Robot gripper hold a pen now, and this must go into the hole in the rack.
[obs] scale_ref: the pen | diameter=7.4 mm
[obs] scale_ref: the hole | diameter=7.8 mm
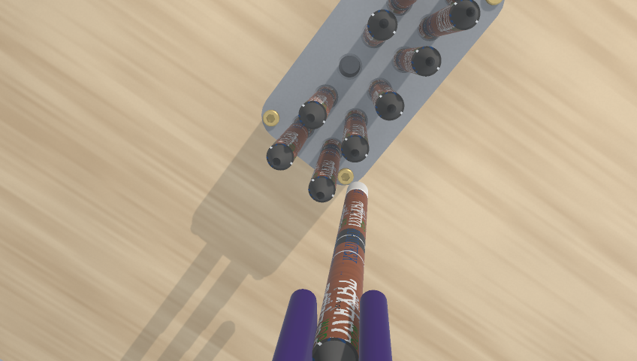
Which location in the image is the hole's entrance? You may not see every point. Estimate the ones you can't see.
[349, 66]
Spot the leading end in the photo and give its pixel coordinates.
[357, 191]
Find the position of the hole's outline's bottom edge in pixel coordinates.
[349, 77]
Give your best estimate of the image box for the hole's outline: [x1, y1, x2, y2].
[338, 55, 360, 77]
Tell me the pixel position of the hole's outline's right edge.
[360, 66]
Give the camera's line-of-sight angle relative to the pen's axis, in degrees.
15 degrees
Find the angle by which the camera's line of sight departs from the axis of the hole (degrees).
1 degree
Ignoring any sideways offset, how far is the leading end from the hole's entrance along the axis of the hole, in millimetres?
Hard to tell when looking along the axis: about 7 to 27 mm. A side view would help.
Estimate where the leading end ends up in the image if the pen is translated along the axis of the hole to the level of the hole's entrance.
[357, 177]
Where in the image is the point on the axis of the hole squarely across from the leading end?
[348, 67]
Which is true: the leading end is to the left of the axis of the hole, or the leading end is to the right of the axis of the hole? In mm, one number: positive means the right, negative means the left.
+4
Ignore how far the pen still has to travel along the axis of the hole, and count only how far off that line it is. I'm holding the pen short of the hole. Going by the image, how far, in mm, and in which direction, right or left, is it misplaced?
4 mm, right
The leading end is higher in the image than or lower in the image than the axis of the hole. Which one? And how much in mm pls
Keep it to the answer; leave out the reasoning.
Lower, 41 mm
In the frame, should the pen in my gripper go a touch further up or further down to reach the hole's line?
up
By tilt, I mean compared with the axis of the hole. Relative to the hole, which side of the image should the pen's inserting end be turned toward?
Left
